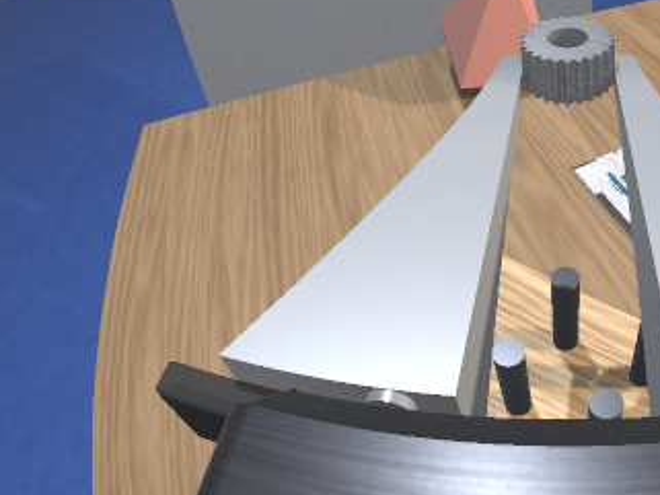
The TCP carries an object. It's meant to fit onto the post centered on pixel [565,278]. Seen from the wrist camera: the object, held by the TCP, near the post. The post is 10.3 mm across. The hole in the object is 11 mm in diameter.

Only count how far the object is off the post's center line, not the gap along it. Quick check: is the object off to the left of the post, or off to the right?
It's off to the right.

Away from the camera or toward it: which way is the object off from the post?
away

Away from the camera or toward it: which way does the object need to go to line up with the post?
toward

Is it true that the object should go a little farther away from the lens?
No
